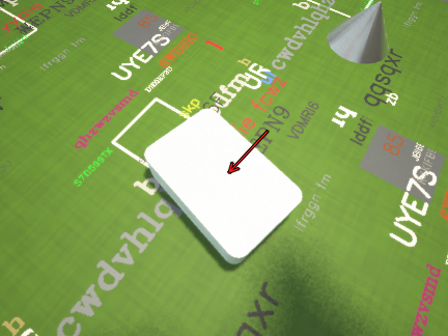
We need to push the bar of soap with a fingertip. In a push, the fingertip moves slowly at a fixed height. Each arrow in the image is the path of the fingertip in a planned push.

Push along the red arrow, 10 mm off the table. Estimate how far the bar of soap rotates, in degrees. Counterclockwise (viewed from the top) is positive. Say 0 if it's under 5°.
0
